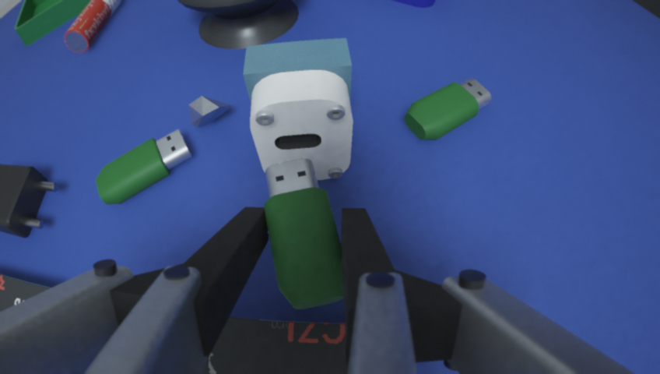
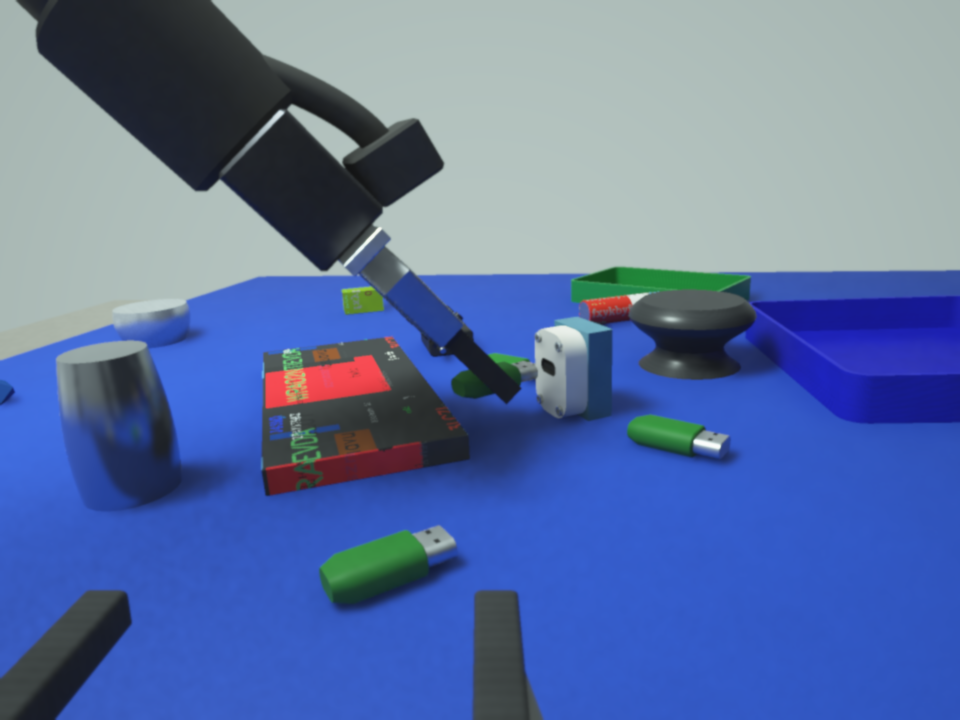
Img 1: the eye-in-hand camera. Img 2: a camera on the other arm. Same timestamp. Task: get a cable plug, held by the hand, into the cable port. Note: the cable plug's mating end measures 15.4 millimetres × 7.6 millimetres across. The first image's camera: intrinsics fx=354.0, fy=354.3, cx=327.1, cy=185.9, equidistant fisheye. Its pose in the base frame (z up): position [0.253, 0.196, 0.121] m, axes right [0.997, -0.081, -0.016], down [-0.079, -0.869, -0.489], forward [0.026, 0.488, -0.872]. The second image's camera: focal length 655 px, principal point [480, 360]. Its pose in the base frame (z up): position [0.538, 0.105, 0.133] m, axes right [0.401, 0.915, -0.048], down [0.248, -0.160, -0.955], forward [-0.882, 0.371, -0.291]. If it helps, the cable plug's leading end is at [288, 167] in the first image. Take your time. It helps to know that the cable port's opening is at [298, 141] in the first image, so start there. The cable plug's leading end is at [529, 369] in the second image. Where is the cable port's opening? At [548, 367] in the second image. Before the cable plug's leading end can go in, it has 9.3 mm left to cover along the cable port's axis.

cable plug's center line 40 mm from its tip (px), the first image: [315, 289]
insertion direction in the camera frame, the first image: [-0.08, -0.87, 0.49]
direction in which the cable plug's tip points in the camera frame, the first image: [-0.23, -0.85, 0.48]
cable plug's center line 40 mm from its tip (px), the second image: [464, 385]
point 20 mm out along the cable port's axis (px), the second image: [514, 373]
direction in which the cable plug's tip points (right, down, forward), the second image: [0.85, -0.19, 0.50]
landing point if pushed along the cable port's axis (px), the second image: [545, 366]
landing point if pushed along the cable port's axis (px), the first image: [288, 144]

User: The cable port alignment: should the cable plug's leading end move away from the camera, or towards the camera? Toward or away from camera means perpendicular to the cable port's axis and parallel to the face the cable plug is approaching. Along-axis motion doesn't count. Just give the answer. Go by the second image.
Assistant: towards

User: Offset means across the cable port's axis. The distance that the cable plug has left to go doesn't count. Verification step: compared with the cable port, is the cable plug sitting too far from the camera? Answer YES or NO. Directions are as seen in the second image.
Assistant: YES

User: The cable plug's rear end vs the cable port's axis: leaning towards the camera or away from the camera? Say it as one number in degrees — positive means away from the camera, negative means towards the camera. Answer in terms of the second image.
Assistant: -8

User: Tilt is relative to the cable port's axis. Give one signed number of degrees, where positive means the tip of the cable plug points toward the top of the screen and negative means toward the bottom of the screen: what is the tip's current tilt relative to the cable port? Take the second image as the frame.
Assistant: 3

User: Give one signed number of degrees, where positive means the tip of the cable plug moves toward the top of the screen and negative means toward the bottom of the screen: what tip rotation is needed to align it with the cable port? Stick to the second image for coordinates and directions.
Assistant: -3

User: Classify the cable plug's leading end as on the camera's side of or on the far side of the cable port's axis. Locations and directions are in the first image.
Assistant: far side
